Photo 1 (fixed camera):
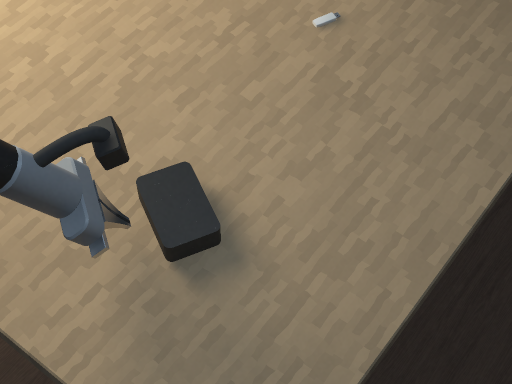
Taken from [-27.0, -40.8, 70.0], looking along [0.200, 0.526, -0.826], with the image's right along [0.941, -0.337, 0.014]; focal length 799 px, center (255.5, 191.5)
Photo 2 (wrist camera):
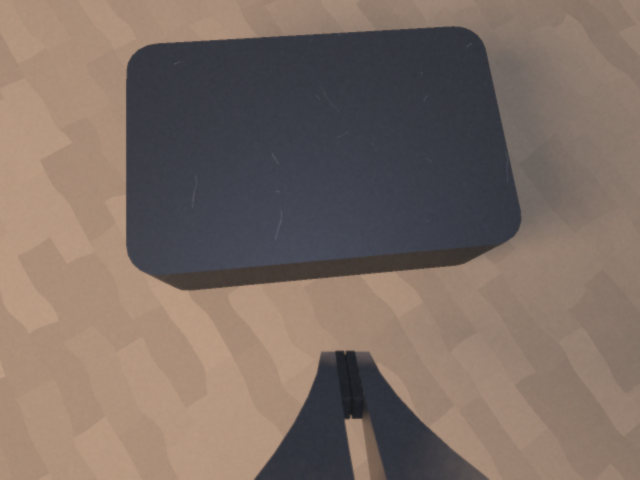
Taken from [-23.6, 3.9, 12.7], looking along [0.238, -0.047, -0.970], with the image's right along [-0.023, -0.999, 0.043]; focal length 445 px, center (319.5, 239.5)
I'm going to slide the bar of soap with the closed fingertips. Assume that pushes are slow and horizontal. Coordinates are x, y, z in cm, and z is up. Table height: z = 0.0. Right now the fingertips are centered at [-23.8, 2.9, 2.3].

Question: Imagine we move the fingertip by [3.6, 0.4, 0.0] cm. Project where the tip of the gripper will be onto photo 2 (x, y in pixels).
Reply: [324, 209]

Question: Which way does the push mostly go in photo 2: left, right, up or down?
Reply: up

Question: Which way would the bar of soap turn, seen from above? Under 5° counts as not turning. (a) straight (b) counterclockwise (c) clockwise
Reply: a
